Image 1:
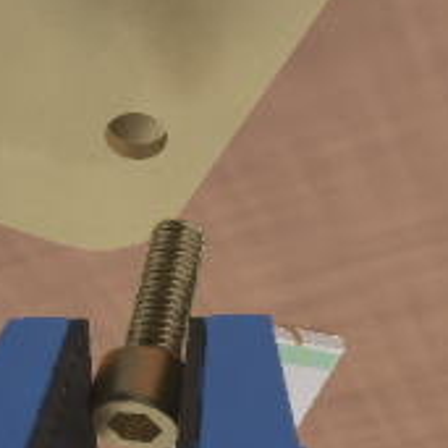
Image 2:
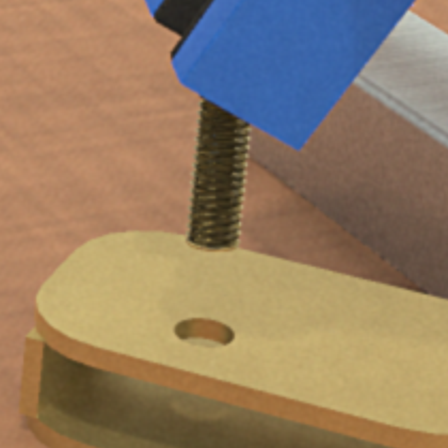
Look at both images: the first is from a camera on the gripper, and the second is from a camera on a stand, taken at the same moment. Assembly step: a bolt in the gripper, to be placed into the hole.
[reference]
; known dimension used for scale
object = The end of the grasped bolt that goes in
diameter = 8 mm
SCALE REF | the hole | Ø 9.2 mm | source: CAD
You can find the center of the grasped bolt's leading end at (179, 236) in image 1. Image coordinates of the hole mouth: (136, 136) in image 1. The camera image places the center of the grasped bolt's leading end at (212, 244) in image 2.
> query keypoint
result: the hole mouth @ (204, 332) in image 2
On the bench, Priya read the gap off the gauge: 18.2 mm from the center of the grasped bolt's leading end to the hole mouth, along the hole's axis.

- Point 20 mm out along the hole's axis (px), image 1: (129, 236)
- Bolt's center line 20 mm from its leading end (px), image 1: (152, 349)
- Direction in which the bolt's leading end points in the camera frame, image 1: [0.15, -0.77, 0.61]
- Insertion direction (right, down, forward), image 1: [0.01, -0.78, 0.62]
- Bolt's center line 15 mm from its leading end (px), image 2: (221, 143)
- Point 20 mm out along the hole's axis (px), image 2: (220, 212)
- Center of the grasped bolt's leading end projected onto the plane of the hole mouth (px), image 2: (197, 354)
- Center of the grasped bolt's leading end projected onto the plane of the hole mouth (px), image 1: (182, 147)
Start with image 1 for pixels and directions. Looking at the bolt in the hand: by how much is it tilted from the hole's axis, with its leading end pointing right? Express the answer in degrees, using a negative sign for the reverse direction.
+8
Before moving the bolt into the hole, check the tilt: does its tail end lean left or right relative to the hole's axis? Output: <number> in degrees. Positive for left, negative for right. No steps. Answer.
+8
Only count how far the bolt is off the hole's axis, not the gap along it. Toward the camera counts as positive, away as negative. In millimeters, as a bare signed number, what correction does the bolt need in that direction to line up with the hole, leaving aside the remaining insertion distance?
1.5
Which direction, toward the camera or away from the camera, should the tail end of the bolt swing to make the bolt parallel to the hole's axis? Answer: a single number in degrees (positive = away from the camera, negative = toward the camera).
-1
